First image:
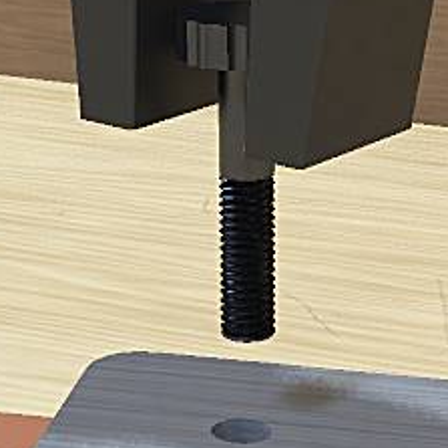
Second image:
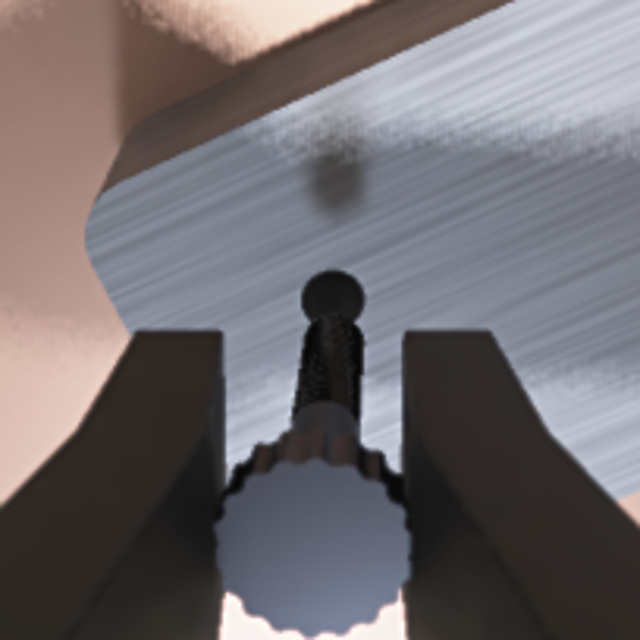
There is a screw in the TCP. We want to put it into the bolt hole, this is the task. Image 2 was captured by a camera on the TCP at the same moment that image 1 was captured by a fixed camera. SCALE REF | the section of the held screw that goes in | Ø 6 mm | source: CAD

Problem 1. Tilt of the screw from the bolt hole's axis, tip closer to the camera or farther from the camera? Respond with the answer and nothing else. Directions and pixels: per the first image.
closer
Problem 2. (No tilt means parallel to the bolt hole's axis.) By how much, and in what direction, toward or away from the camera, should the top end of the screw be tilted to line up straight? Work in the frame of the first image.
2° toward the camera
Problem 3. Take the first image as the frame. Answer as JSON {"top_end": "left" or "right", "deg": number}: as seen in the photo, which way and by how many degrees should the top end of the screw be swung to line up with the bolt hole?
{"top_end": "right", "deg": 2}
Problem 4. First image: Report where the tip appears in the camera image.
(248, 334)
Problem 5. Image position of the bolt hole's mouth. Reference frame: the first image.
(241, 431)
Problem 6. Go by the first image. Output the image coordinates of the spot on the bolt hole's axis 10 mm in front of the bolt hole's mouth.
(244, 345)
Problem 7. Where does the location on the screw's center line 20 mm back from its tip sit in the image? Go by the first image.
(246, 151)
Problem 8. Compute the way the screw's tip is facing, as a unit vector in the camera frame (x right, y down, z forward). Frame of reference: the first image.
[0.00, 0.94, 0.34]
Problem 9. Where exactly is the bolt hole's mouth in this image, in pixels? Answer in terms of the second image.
(333, 300)
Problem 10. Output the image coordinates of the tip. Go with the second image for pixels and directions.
(334, 341)
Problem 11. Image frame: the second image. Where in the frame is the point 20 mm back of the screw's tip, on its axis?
(323, 447)
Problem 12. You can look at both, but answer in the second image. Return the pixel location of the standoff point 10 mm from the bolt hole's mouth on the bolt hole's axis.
(333, 342)
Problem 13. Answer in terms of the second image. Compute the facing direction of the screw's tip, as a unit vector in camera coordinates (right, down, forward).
[0.05, -0.25, 0.97]
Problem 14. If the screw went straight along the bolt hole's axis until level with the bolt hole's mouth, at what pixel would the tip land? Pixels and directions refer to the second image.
(333, 294)
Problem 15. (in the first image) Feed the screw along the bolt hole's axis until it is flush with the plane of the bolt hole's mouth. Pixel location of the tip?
(244, 429)
